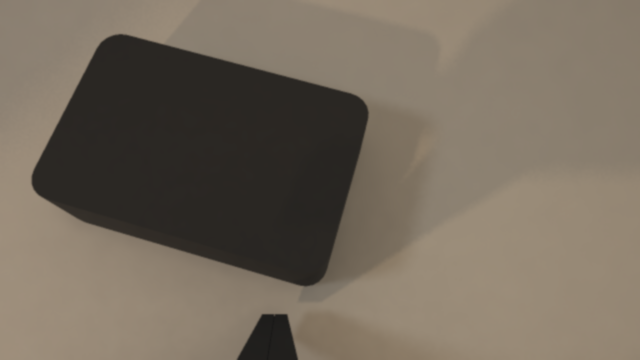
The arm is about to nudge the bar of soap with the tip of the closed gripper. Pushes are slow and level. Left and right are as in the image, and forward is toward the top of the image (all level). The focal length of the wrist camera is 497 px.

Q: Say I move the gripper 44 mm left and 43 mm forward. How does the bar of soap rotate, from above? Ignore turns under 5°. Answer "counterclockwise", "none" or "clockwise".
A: clockwise

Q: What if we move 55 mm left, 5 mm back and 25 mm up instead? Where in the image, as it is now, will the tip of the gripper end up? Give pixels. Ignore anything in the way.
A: [33, 341]
